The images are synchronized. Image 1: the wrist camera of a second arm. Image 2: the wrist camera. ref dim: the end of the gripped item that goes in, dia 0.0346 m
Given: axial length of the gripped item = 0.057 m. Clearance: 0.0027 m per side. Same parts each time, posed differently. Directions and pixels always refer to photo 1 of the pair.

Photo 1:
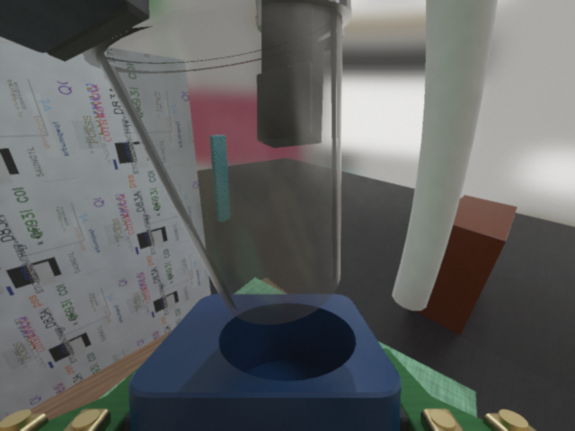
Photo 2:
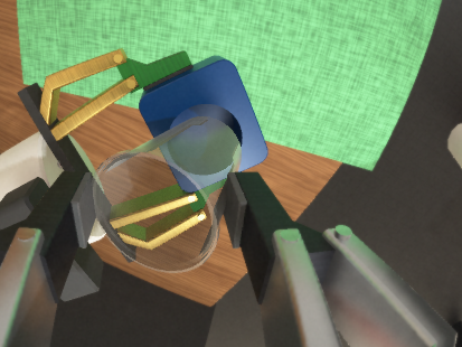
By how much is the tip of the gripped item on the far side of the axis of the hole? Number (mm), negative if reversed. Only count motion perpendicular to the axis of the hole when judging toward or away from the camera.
-1
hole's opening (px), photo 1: [287, 331]

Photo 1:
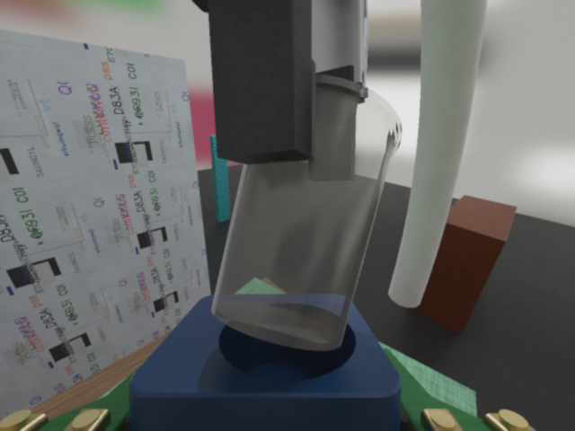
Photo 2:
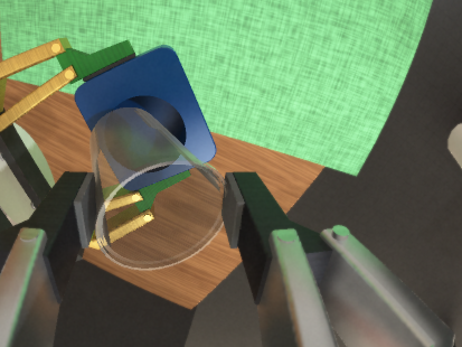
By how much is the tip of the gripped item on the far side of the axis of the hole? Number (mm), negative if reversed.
-8
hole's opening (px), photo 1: [287, 331]

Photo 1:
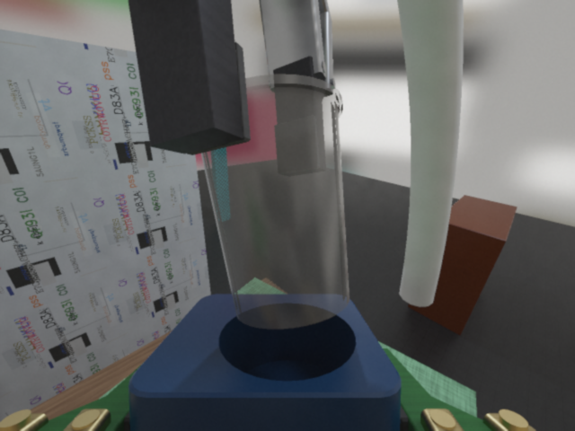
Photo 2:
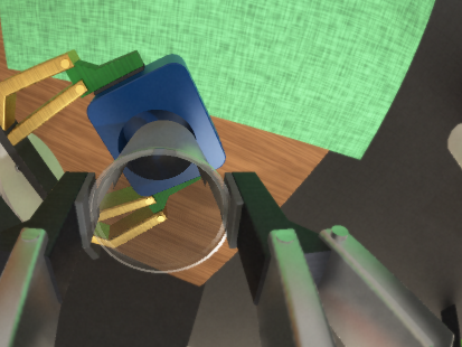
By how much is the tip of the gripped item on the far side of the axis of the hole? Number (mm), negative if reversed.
3
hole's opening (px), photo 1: [287, 331]
